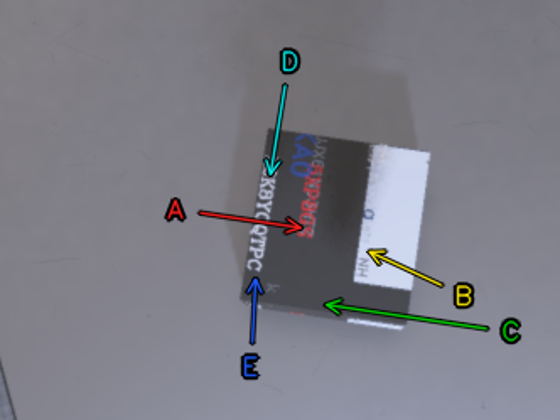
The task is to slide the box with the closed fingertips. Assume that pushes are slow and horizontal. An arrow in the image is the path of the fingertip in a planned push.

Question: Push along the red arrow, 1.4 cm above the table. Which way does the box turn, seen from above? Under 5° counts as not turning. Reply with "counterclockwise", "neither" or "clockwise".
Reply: neither
